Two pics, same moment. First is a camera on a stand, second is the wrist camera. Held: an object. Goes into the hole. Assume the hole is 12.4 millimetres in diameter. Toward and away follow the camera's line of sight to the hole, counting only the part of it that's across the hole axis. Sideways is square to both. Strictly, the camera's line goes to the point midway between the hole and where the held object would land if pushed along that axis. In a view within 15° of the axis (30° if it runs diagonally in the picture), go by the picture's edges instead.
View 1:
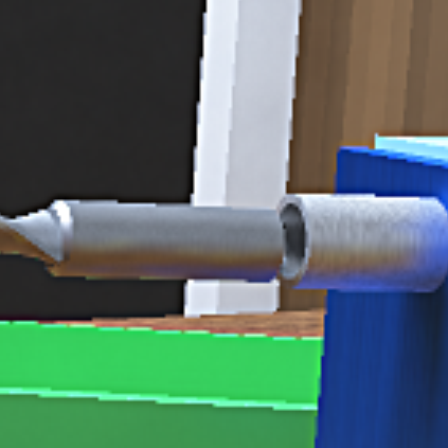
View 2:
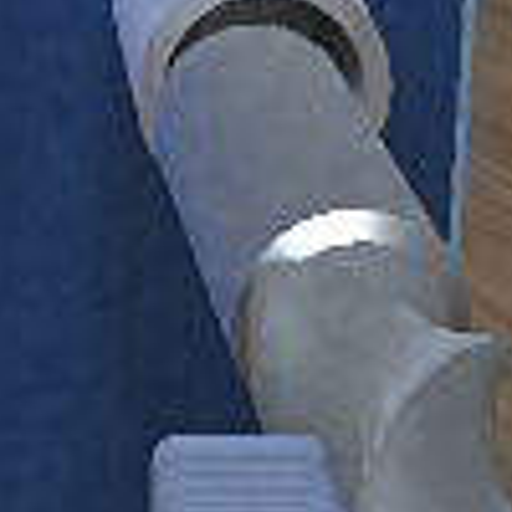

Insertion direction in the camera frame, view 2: [0.00, -0.35, 0.94]
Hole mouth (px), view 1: (289, 241)
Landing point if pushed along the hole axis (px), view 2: (244, 106)
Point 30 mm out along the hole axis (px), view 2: (321, 247)
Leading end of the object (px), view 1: (274, 245)
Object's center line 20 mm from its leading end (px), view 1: (163, 242)
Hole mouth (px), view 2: (263, 90)
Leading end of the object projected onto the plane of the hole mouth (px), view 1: (286, 246)
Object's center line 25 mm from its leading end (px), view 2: (310, 242)
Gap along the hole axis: 2.2 mm
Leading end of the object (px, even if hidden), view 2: (248, 116)
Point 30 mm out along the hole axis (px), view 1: (119, 236)
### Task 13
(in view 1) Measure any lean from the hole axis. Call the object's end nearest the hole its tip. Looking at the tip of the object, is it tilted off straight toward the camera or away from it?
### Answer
Away
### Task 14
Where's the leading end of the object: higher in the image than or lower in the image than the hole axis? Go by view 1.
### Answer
Lower
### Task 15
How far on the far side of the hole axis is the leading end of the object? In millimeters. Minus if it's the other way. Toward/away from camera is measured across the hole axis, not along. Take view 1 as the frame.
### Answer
1.2
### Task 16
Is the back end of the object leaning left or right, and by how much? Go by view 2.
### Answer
Right, 2°
